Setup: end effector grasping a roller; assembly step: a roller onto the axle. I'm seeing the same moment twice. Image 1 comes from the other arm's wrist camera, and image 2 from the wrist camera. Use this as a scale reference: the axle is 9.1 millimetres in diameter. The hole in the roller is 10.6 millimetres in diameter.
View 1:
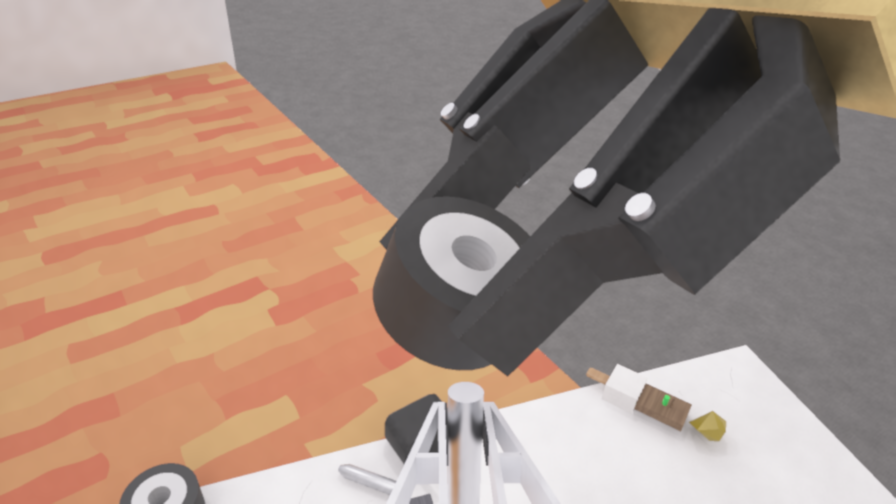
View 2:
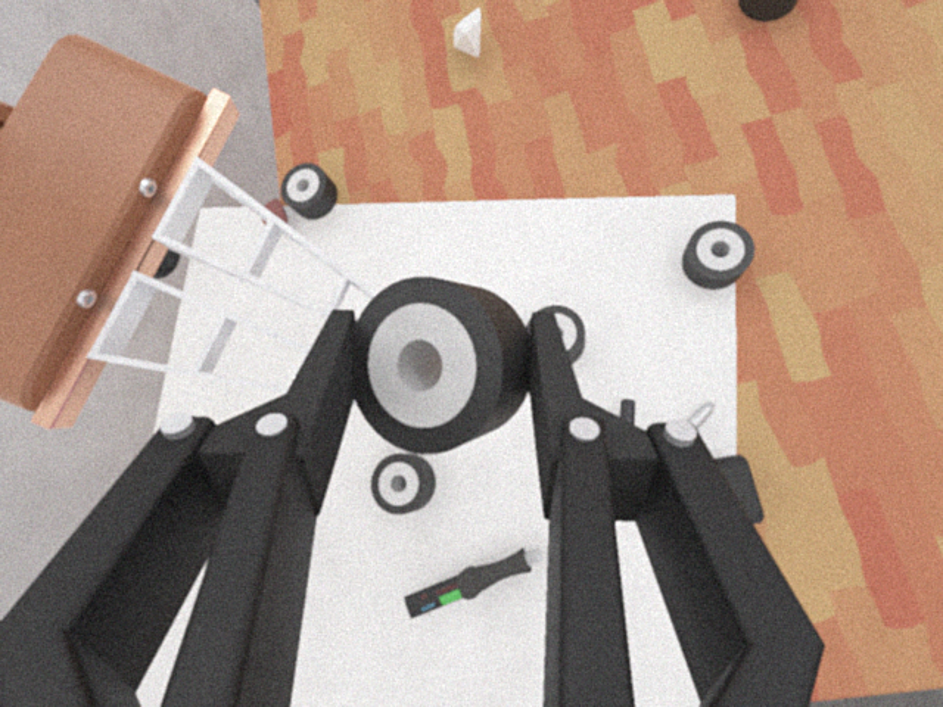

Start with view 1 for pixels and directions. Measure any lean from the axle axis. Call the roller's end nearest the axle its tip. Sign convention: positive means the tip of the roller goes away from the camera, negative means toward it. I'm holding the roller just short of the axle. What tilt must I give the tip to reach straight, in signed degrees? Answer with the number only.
-22
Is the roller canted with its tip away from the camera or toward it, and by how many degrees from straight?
Tip away from the camera, 22°
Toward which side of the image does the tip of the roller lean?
Left
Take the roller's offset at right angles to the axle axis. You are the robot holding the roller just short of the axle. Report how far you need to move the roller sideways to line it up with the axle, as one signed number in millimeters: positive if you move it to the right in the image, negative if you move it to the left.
+5 mm
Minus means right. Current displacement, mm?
5 mm
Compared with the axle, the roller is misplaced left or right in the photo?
Left
